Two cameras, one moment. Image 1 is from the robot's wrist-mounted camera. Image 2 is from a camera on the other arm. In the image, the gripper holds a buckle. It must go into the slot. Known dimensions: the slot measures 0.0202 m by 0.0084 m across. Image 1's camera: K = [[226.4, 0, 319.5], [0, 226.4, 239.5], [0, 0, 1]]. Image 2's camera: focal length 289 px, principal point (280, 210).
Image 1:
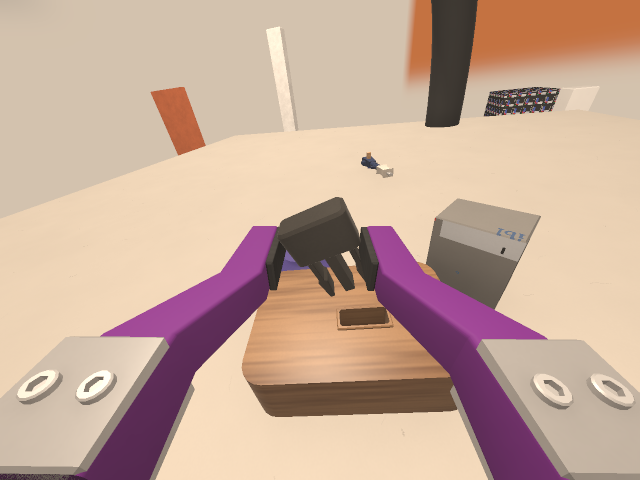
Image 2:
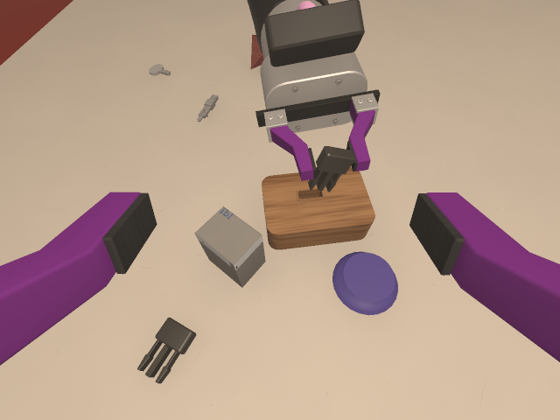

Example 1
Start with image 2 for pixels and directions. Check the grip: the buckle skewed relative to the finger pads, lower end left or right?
left
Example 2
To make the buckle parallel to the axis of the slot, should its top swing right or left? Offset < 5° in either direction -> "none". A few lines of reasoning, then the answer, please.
Lower end at (318, 187)
30 mm back along its center line: (336, 158)
If it were straight, that would be at (323, 161)
The difference has a component of 12.4 px right
At about 1.44 px/mm, that's 12.4 / 1.44 = 8.6 mm
Its top leans asin(8.6 / 30) = 17° that way, so its lower end points left
So: left
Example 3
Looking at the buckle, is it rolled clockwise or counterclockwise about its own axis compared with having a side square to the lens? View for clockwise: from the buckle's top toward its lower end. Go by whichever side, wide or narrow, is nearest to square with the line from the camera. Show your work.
Across its lower end, its midline runs from (308, 186) to (328, 188)
Square to the camera, that would run from (309, 181) to (328, 193)
So it's rolled about 35° counterclockwise
So: counterclockwise
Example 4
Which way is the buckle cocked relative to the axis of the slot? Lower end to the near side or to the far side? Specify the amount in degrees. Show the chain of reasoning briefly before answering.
Lower end at (318, 187)
30 mm back along its center line: (336, 158)
If it were straight, that would be at (323, 161)
The difference has a component of 6.4 px to the far side
At about 1.07 px/mm, that's 6.4 / 1.07 = 6.0 mm
Its top leans asin(6.0 / 30) = 12° that way, so its lower end points to the near side
So: 12° to the near side
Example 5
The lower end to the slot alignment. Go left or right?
left
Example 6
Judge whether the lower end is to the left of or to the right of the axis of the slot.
right
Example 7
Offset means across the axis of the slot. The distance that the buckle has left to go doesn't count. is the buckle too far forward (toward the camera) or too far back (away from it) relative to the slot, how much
too far forward, 3.3 mm
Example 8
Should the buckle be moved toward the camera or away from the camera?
away from the camera
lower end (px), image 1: (349, 283)
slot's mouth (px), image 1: (363, 316)
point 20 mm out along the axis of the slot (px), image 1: (363, 281)
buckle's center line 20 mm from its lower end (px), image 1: (329, 250)
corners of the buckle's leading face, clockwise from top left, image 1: (329, 282), (368, 269), (372, 284), (330, 296)
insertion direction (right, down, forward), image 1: [0.11, 0.83, 0.55]
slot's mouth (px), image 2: (310, 193)
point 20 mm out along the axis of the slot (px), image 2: (312, 178)
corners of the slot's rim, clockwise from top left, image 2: (297, 191), (321, 188), (323, 196), (299, 199)
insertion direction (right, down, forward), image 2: [0.01, 0.53, 0.85]
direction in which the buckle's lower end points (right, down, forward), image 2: [-0.31, 0.62, 0.72]
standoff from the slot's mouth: 14.9 mm
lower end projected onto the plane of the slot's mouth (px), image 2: (317, 198)
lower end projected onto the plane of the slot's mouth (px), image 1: (350, 307)
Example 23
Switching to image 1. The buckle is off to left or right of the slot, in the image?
Left
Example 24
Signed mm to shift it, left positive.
-5.3 mm
